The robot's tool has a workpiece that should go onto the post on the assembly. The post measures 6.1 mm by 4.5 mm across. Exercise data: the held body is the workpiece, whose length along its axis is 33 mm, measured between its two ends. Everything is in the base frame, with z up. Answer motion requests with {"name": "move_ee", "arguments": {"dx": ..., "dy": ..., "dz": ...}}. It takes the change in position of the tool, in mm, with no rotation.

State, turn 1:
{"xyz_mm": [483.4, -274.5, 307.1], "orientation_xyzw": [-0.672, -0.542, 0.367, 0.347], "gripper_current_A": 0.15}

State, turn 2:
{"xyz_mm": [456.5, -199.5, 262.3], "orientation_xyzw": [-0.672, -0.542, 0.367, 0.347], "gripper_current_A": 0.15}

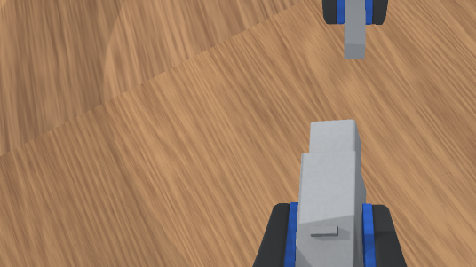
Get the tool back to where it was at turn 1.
{"name": "move_ee", "arguments": {"dx": 26.9, "dy": -75.0, "dz": 44.8}}

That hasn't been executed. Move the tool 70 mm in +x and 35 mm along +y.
{"name": "move_ee", "arguments": {"dx": 70.0, "dy": 35.0, "dz": 0.0}}
